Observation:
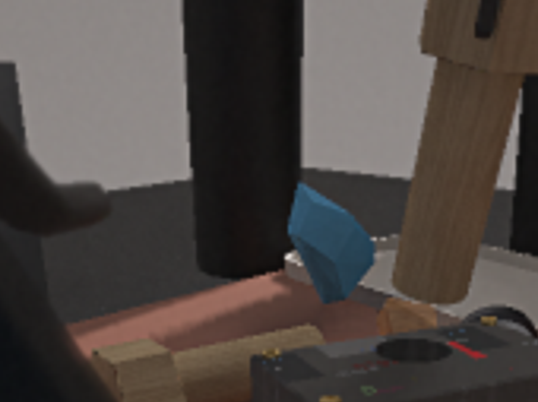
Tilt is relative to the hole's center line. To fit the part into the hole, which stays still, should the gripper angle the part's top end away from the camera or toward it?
Angle the top end 10.2 degrees away from the camera.
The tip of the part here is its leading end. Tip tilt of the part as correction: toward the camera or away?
As correction, the tip should be tilted 10.2° toward the camera.
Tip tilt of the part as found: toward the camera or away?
As found, the tip is tilted 10.2° away from the camera.
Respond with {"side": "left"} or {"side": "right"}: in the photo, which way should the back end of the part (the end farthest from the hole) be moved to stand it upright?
{"side": "left"}
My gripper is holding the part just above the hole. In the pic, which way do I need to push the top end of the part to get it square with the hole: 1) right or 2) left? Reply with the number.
2
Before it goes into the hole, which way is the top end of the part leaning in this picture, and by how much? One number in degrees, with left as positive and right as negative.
-9.9°
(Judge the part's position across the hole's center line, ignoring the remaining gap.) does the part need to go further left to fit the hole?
yes
